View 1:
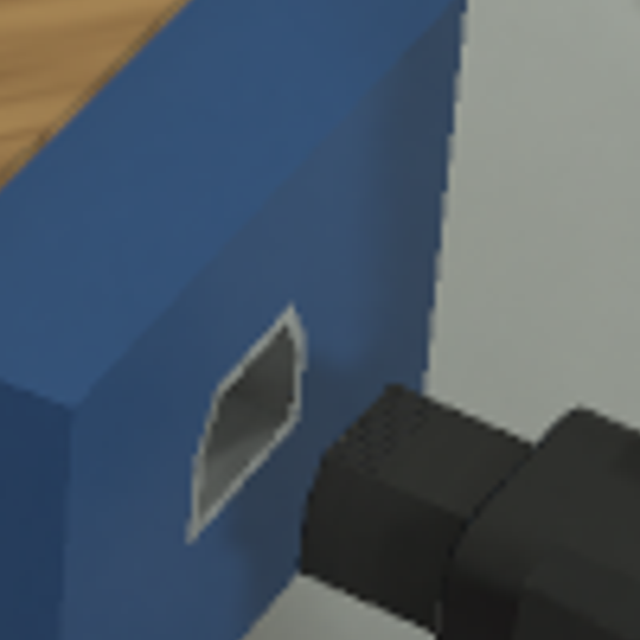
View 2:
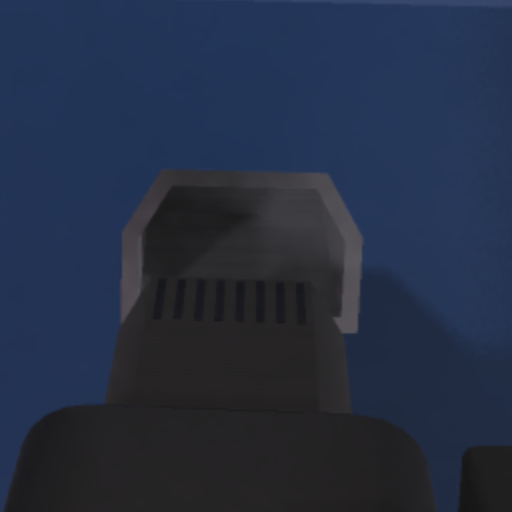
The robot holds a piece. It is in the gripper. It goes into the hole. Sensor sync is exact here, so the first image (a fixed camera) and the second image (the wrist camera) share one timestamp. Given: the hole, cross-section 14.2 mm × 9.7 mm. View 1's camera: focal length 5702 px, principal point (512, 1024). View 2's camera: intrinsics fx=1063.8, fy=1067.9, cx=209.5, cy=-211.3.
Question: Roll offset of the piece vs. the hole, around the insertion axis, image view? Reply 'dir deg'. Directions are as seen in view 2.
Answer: ccw 2

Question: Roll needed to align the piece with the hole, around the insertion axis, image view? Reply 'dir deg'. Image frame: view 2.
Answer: cw 2

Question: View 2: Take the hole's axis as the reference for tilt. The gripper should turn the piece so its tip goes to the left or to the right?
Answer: So the tip goes to the left.

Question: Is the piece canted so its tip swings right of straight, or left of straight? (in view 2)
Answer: Right

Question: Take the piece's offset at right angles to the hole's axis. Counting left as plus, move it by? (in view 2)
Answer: -1.0 mm

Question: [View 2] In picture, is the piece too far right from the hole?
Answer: No

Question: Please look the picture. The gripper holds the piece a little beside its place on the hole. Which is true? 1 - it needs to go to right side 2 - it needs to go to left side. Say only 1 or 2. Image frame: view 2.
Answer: 1
